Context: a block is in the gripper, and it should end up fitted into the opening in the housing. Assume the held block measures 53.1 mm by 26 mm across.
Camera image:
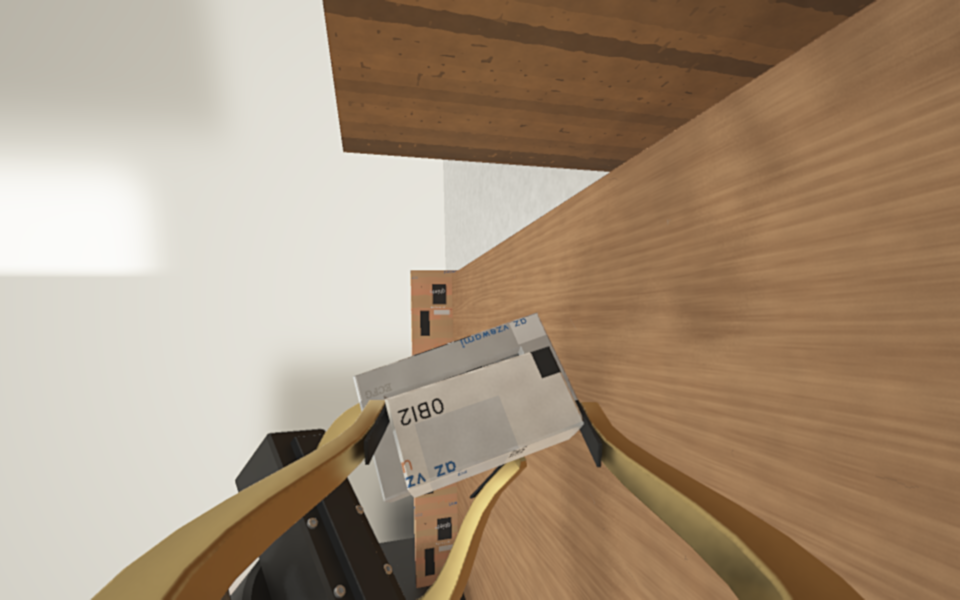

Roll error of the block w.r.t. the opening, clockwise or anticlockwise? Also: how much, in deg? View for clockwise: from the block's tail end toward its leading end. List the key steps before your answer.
Across its leading end, its midline runs from x=406, y=455 to x=550, y=404
Matched to the opening, that would run from x=406, y=456 to x=549, y=403
So it's rolled about 1° clockwise
Answer: 1 deg clockwise
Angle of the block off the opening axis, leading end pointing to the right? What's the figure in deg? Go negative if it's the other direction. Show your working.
Leading end at x=481, y=429
20 mm back along its center line: x=484, y=413
If it were straight, that would be at x=480, y=417
The difference has a component of 3.7 px to the right
At about 3.39 px/mm, that's 3.7 / 3.39 = 1.1 mm
Its tail end leans asin(1.1 / 20) = 3° that way, so its leading end points to the left
Answer: -3
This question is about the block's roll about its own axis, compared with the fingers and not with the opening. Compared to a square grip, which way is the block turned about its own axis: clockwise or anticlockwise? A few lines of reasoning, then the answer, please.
Across its leading end, its midline runs from x=406, y=455 to x=550, y=404
Square in the fingers, that would run from x=404, y=427 to x=556, y=430
So it's rolled about 21° anticlockwise
Answer: anticlockwise
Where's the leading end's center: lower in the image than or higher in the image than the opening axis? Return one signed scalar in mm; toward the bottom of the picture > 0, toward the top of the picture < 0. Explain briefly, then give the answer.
Leading end at x=481, y=429, opening at x=467, y=408
Gap along the axis ≈ 28.5 mm
Pushed straight in, it lands at x=481, y=441
Its miss has a component of 33.6 px toward the bottom of the picture
Scale that way ≈ 2.55 px/mm
Offset = 33.6 / 2.55 = 13.2 mm
Answer: 13.2
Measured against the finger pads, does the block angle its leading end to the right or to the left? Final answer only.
left
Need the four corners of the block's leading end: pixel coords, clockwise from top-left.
x=396, y=419, x=536, y=373, x=565, y=438, x=416, y=494
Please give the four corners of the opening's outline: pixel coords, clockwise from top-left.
x=389, y=397, x=518, y=351, x=547, y=418, x=410, y=472
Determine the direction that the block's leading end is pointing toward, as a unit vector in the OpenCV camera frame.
[-0.06, 0.49, 0.87]
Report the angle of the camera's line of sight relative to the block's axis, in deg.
13
